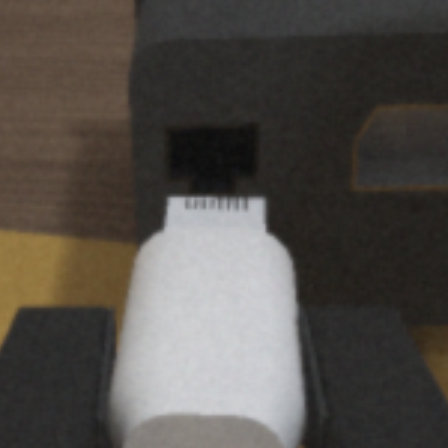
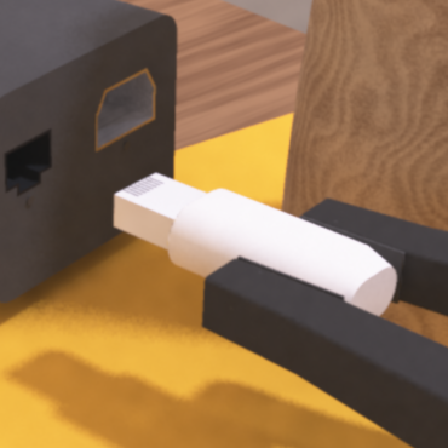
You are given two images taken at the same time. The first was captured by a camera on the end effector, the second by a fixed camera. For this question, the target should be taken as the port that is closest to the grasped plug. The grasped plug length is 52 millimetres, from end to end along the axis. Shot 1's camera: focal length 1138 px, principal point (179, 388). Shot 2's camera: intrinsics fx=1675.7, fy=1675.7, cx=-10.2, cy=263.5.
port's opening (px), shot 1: (211, 153)
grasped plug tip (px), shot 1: (216, 222)
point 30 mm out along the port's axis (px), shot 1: (215, 238)
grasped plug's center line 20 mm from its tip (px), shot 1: (212, 294)
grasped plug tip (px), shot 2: (134, 199)
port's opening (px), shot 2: (28, 160)
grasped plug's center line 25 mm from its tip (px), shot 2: (243, 244)
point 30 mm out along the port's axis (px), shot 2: (151, 208)
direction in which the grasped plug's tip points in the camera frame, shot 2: [-0.71, -0.34, 0.62]
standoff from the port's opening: 2.57 cm
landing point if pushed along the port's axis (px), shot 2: (28, 158)
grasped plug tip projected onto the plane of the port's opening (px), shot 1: (213, 151)
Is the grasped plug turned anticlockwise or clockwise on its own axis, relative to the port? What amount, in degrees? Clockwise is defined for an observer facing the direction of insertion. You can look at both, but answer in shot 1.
clockwise, 2°
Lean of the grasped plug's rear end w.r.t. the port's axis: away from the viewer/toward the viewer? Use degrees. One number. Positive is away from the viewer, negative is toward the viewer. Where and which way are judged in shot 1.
0
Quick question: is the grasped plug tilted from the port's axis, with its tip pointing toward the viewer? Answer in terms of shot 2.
no
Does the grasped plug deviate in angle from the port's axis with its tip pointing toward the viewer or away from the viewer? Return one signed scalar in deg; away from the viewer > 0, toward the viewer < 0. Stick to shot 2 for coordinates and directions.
+2
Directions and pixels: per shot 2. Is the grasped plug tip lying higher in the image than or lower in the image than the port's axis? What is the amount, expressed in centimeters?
higher, 0.03 cm
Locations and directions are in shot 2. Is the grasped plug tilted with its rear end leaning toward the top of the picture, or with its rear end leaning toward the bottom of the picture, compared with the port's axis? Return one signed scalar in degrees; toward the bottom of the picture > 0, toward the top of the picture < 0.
+1
